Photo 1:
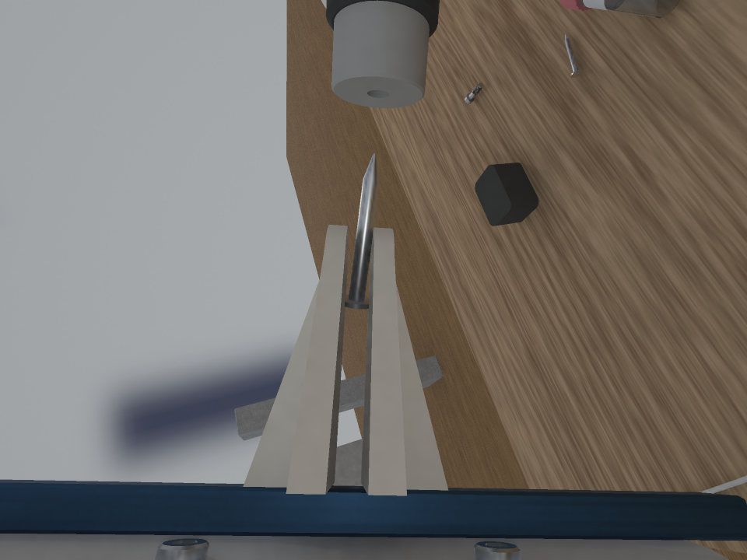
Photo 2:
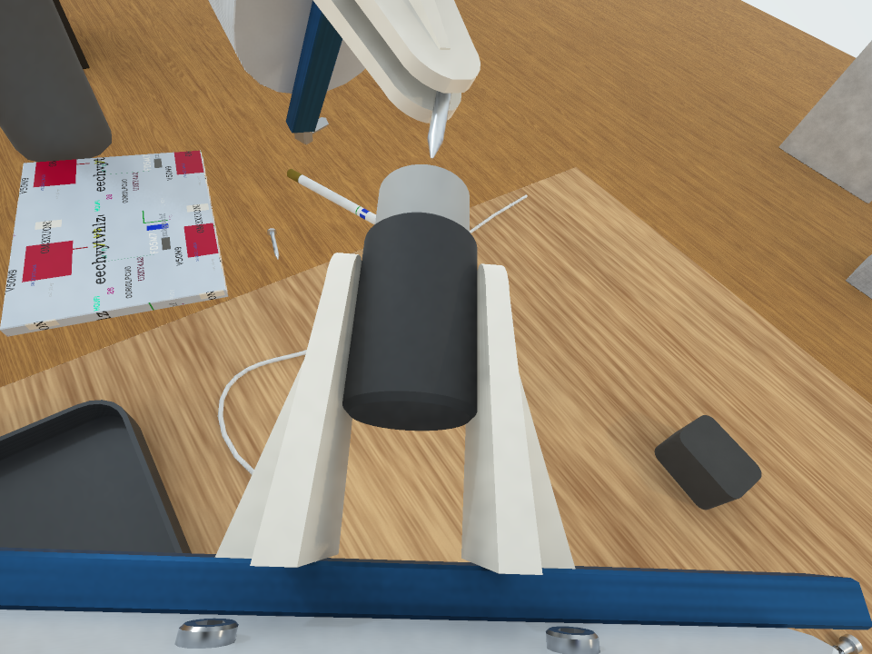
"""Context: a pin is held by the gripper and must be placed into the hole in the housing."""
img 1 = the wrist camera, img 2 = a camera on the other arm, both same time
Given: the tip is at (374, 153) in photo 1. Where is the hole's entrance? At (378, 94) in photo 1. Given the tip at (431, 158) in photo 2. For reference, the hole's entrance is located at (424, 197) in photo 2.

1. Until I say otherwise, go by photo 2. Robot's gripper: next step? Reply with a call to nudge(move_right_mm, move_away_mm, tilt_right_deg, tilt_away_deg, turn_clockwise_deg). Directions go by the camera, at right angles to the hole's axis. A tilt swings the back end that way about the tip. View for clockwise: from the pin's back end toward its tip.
nudge(-0.9, -0.4, -5, 2, 0)
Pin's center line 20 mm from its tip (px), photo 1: (362, 251)
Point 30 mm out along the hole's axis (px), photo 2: (431, 95)
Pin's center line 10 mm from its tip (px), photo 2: (438, 124)
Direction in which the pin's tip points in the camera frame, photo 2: [-0.13, 0.91, -0.40]
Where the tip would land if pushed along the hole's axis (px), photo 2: (429, 199)
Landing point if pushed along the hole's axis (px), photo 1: (377, 95)
